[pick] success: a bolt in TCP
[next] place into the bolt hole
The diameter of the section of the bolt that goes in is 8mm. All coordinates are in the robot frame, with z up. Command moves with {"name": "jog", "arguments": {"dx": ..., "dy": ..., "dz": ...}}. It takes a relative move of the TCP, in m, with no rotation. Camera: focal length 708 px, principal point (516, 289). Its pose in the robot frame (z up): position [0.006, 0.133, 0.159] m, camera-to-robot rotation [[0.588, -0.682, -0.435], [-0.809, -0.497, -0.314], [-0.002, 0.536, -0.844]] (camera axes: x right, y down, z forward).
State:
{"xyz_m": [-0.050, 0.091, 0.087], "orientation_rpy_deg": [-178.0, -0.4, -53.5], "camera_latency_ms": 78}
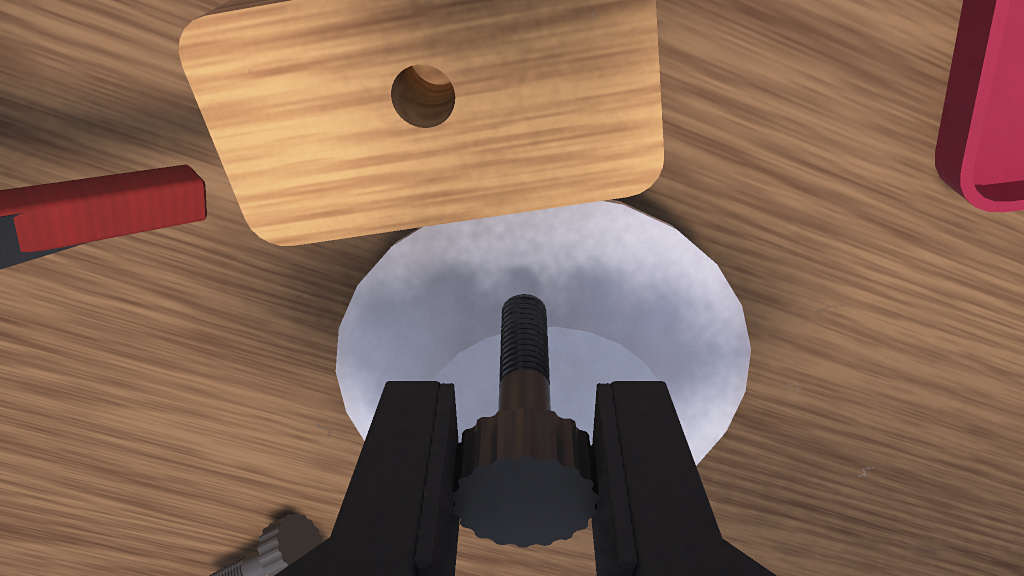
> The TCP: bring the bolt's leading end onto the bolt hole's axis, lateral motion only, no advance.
{"name": "jog", "arguments": {"dx": 0.021, "dy": 0.034, "dz": 0.000}}
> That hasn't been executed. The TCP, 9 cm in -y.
{"name": "jog", "arguments": {"dx": 0.000, "dy": -0.090, "dz": 0.000}}
